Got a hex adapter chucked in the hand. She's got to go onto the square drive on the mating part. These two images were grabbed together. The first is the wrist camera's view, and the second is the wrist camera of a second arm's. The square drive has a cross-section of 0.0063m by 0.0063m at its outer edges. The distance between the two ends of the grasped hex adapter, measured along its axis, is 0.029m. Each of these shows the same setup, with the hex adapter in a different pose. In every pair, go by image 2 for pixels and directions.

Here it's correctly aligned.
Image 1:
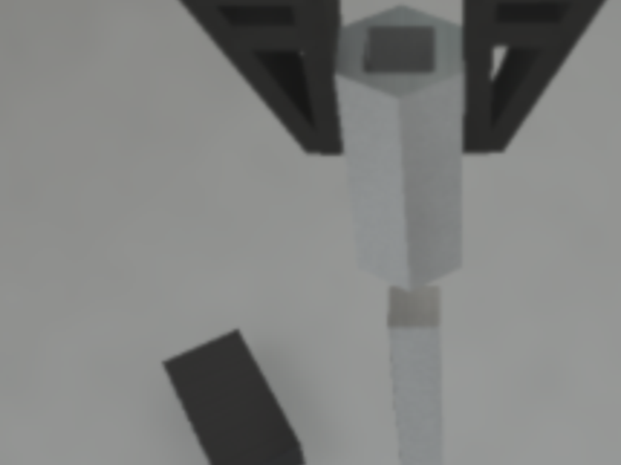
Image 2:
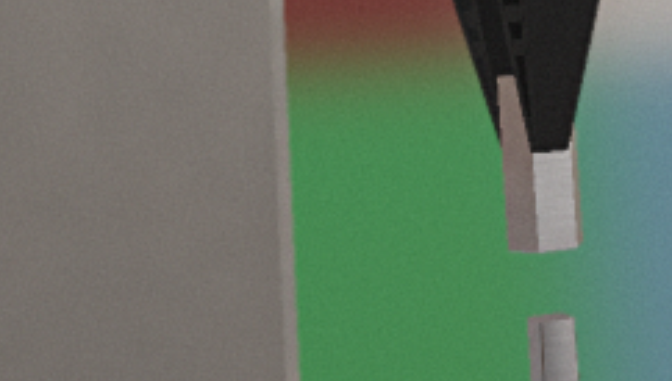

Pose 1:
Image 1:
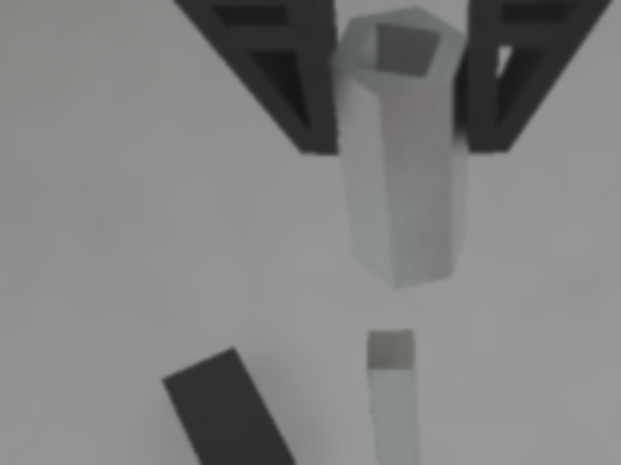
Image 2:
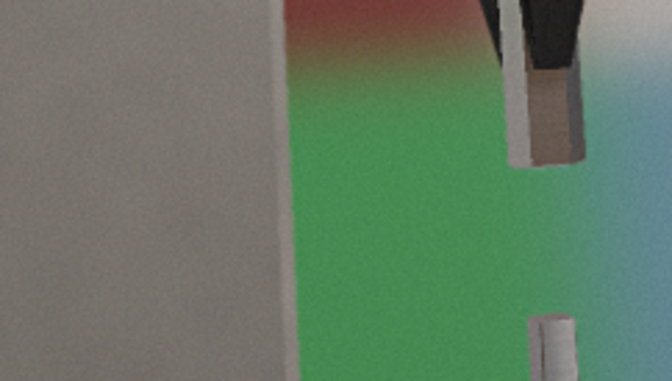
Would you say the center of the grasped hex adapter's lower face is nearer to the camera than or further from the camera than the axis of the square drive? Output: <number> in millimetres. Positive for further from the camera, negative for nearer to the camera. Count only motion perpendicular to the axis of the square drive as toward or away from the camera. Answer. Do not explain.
4.2
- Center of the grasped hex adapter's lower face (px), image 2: [548, 164]
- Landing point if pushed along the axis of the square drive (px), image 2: [557, 312]
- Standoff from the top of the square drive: 24.5 mm
